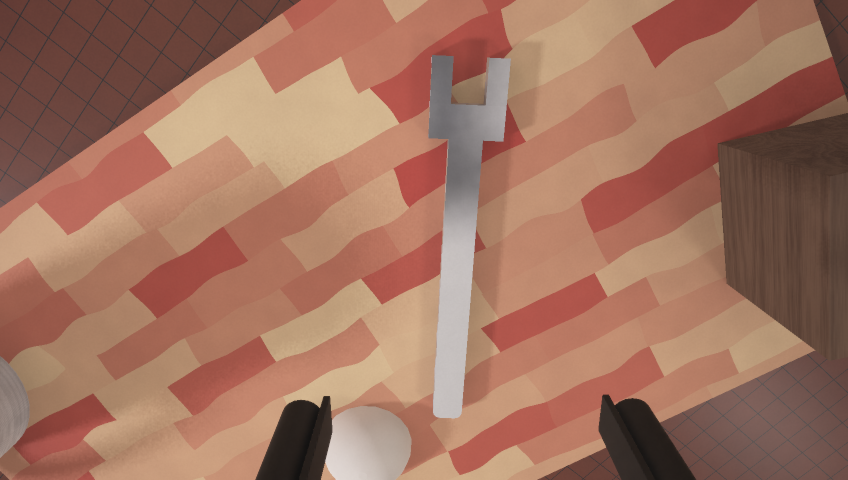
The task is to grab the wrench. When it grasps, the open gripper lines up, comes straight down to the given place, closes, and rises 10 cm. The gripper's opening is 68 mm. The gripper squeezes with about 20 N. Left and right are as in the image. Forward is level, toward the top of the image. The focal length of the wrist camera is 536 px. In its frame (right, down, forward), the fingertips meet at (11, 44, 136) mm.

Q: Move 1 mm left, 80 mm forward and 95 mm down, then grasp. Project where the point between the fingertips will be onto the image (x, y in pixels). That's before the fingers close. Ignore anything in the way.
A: (449, 72)

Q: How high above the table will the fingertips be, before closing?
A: 3 mm

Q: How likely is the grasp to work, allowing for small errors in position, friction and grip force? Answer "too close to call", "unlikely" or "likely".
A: likely
